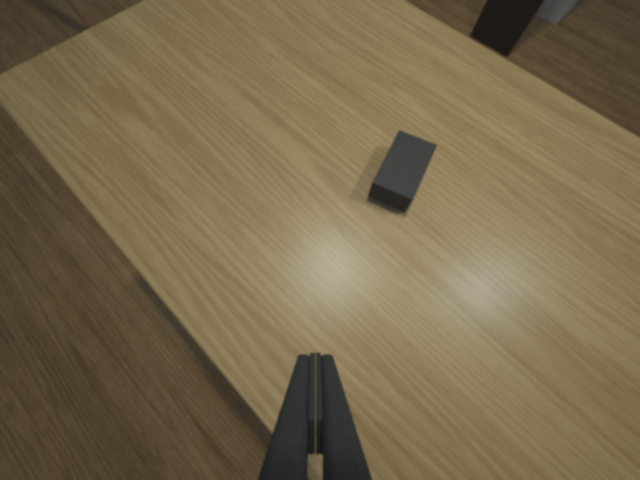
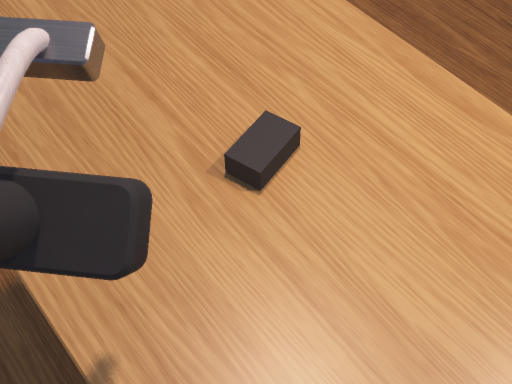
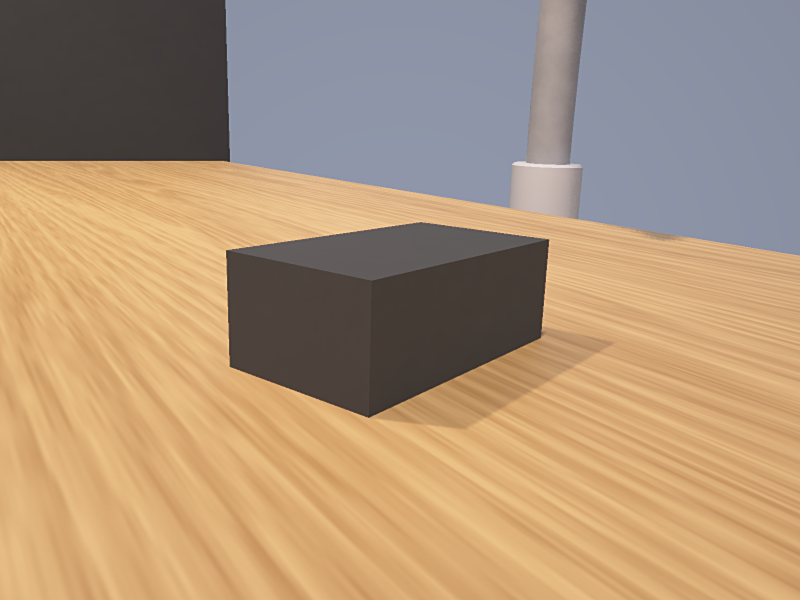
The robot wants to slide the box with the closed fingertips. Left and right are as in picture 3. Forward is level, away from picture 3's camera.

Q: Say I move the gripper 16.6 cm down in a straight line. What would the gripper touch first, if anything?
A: The table
